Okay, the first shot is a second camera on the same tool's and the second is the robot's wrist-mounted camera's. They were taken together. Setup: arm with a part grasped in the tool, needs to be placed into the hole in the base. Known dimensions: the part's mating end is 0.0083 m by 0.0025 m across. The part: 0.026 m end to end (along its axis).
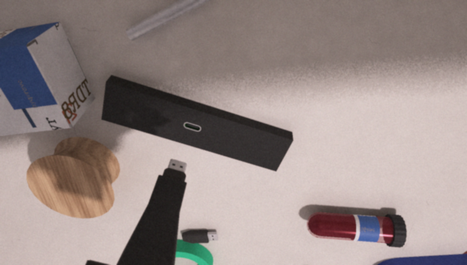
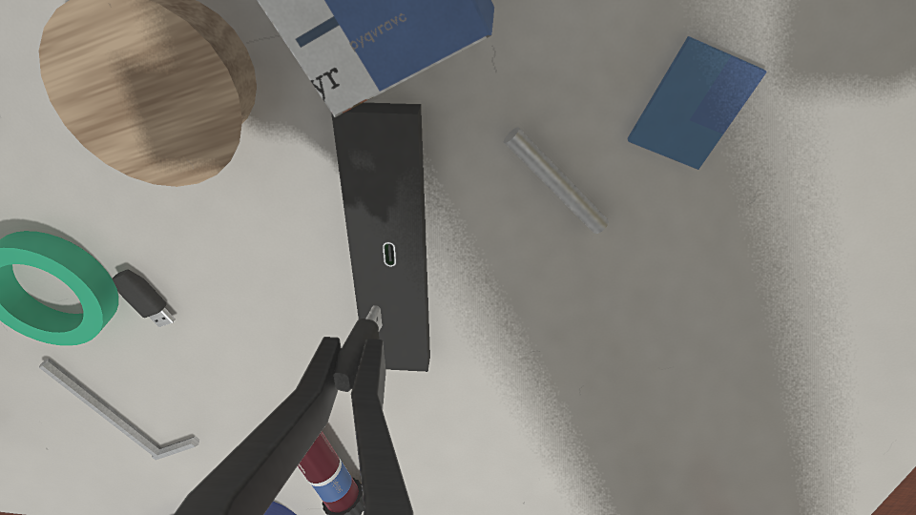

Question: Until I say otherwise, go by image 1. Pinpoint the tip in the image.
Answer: (178, 161)
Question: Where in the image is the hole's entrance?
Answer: (192, 126)
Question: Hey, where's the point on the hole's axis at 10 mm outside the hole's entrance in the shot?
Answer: (189, 137)
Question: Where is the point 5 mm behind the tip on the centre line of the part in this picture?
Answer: (176, 170)
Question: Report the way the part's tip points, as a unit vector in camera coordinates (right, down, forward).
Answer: [0.12, -0.69, 0.71]
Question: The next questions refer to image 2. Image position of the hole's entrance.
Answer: (389, 254)
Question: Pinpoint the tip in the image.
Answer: (377, 316)
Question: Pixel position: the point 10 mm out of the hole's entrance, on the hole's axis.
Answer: (384, 272)
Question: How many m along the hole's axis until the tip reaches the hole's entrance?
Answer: 0.0331 m
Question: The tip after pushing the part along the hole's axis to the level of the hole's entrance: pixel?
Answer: (396, 250)
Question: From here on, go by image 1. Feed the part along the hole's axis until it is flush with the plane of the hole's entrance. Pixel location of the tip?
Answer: (190, 122)
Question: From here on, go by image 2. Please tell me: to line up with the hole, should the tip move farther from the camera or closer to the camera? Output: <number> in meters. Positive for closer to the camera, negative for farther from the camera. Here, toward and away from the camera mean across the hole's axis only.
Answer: -0.0023
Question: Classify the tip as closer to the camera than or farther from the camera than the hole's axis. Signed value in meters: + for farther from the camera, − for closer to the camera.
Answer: -0.0023
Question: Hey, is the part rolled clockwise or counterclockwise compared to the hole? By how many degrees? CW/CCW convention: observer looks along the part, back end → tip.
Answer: 0°
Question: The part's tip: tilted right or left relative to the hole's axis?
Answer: right
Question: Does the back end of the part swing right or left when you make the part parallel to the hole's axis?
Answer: right
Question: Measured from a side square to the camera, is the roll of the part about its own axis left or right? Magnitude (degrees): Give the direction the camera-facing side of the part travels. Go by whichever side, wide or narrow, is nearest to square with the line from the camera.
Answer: 25° left
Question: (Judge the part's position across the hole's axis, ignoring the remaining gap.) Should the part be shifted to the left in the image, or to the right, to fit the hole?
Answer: It should be shifted to the left.
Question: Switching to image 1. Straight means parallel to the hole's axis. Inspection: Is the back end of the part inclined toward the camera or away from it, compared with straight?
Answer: The back end is inclined 9° away from the camera.
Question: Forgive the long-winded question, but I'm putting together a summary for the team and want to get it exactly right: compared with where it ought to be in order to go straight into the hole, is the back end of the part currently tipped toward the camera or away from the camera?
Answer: Away
